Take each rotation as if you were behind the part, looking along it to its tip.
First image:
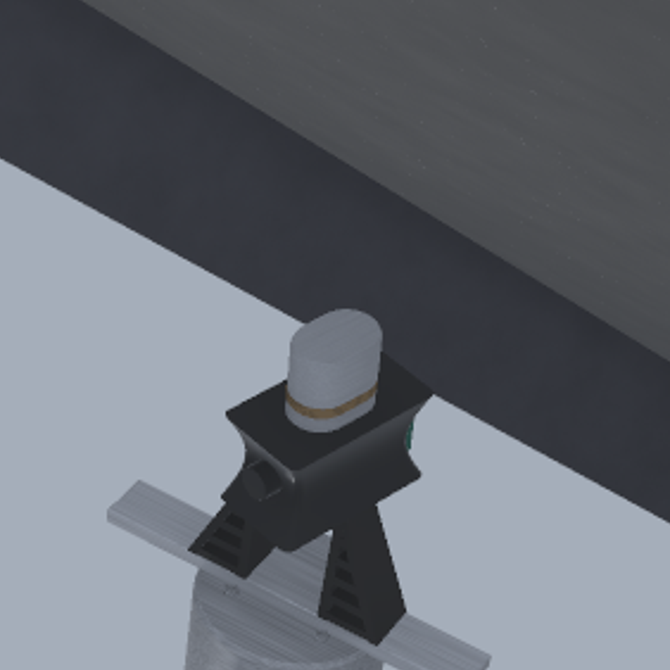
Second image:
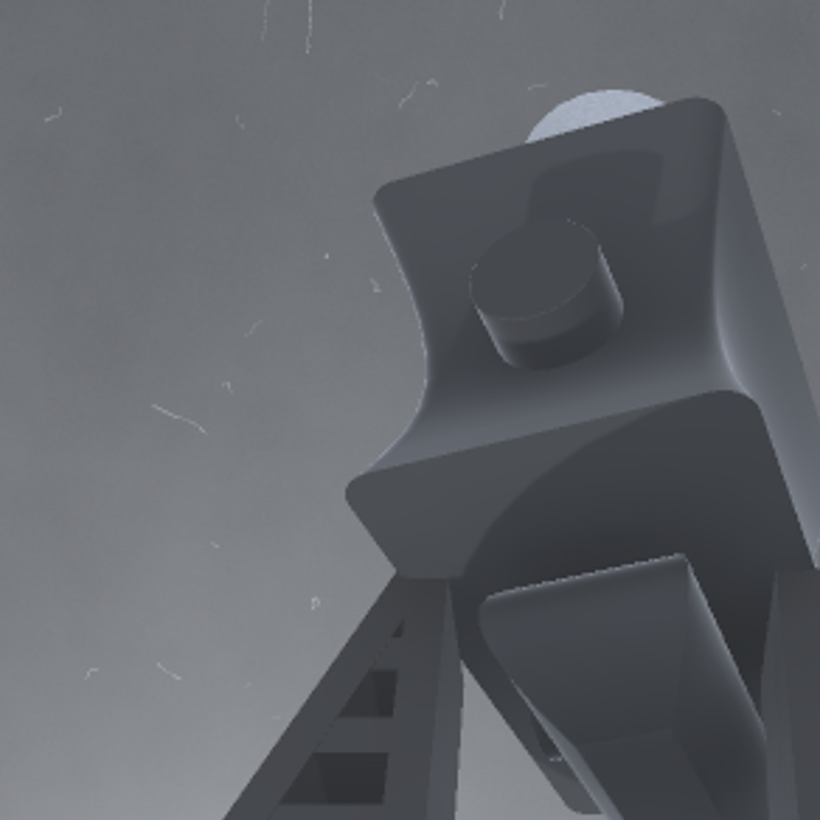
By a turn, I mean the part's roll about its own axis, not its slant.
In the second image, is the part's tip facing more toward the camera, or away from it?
away
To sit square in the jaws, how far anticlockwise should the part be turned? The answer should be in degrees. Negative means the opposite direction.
-17.5
